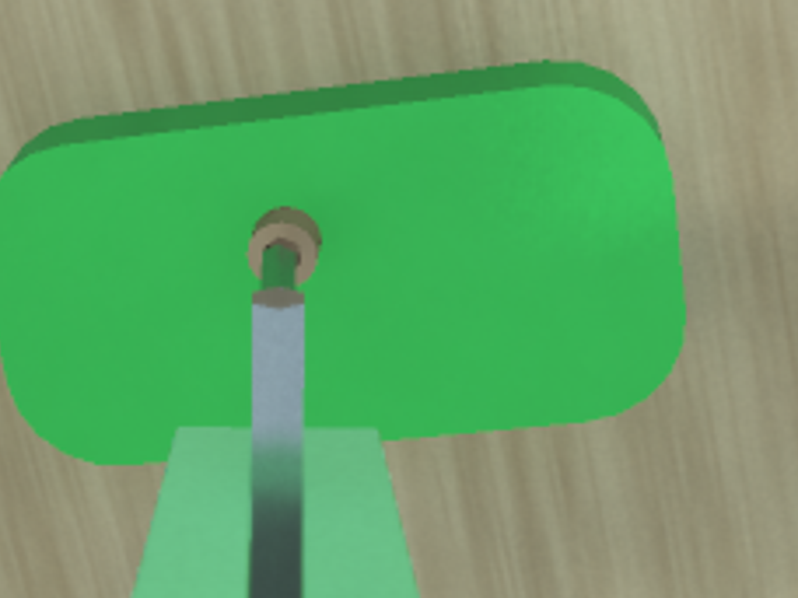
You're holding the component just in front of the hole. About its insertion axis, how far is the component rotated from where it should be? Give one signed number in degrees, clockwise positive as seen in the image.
+9°
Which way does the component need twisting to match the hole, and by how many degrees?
Counterclockwise, 9°
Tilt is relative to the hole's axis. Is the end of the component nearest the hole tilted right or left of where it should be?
left
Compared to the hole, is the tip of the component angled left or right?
Left.
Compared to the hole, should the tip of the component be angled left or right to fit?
Right.
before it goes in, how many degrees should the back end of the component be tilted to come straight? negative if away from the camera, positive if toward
-2°
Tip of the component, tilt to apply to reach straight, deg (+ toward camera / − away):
2°
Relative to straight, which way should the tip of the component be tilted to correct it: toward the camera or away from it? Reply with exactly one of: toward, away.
toward
